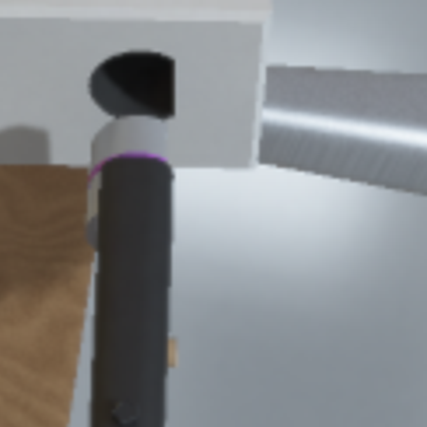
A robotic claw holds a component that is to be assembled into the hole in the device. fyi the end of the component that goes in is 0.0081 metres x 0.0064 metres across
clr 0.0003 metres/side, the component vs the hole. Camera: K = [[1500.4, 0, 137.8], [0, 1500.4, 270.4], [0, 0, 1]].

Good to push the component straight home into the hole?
Yes. It's lined up and straight, so push it straight in.
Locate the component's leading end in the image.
(139, 146)
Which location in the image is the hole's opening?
(141, 87)
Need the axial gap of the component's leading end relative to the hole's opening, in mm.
6.6 mm
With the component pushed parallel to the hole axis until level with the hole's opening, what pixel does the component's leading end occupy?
(141, 87)
